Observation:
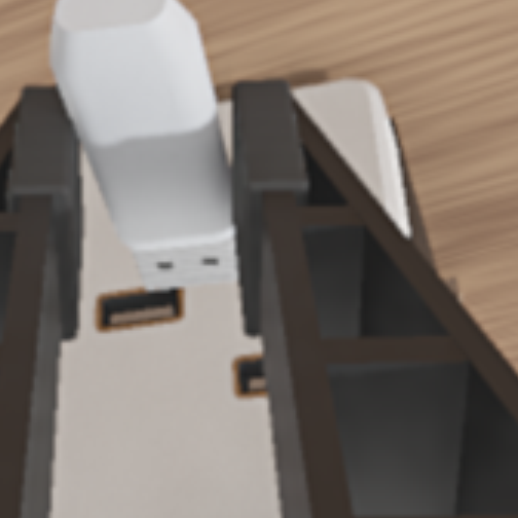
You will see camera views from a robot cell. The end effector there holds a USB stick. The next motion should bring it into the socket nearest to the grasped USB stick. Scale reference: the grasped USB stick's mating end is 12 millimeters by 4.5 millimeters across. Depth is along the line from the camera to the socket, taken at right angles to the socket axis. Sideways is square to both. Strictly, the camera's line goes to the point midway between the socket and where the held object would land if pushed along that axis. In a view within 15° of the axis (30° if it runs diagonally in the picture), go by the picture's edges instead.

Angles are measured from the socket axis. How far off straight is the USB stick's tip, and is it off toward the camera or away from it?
3°, away from the camera

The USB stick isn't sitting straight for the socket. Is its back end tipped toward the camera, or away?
Toward

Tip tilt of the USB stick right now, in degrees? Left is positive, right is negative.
+6°

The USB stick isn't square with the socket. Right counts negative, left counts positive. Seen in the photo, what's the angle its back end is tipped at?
-6°

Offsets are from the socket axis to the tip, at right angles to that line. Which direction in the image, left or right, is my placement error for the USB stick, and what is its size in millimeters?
Left, 3.8 mm

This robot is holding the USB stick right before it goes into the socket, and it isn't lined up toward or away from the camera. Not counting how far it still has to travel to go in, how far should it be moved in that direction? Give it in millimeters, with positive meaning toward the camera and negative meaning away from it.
-2.4 mm

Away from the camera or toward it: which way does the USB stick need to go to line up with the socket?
away
